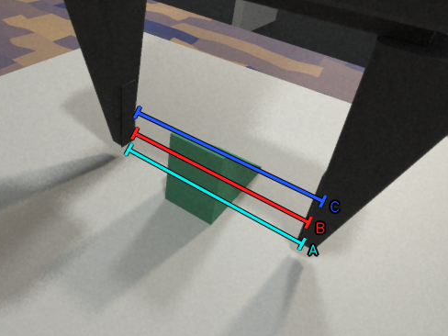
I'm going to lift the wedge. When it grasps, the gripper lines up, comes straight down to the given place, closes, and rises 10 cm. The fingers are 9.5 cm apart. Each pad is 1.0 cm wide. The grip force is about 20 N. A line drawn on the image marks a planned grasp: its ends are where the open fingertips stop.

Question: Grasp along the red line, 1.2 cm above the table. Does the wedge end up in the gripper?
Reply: Yes.
